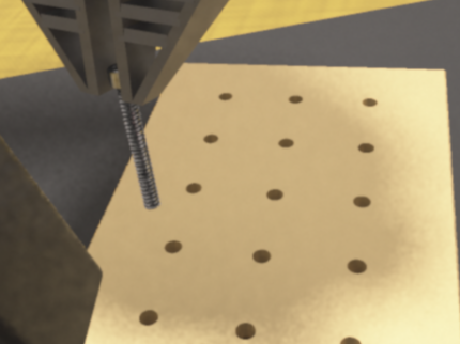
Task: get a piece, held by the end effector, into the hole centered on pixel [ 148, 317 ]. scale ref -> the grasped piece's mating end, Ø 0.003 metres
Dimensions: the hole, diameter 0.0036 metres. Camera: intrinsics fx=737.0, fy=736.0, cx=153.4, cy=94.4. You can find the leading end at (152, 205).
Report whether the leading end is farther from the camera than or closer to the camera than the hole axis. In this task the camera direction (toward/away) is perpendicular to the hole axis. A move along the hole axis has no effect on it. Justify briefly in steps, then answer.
Leading end at (152, 205), hole at (148, 317)
Gap along the axis ≈ 21.1 mm
Pushed straight in, it lands at (168, 289)
Its miss has a component of 23.5 px farther from the camera
Scale that way ≈ 4.22 px/mm
Offset = 23.5 / 4.22 = 5.6 mm
So: farther
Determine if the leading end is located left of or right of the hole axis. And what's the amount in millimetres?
4.7 mm right
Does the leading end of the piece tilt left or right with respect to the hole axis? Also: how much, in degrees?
2° right
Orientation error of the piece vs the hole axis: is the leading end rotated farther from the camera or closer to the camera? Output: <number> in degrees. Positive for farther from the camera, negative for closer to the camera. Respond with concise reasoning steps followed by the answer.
If it were straight, the piece would be seen about 48° from end-on
It's seen about 61° from end-on
Its back end leans 61 - 48 = 13° farther from the camera, so its leading end points closer to the camera
So: -13
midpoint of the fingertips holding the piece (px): (120, 93)
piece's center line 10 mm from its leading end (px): (140, 154)
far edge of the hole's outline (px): (147, 310)
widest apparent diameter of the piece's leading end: 17 px
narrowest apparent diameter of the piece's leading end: 8 px
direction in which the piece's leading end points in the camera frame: [0.20, 0.92, 0.35]
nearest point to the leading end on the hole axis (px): (130, 233)
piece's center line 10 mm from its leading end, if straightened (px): (144, 160)
